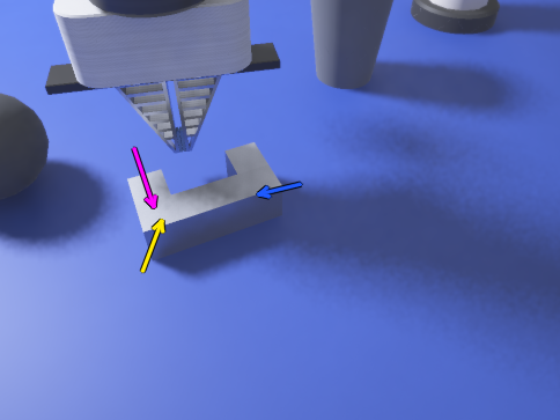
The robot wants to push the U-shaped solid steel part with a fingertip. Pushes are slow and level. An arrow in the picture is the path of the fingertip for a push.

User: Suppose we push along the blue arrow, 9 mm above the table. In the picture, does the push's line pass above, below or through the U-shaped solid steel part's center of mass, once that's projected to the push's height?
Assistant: Through it

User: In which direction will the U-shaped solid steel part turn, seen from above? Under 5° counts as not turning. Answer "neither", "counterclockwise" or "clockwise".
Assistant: neither
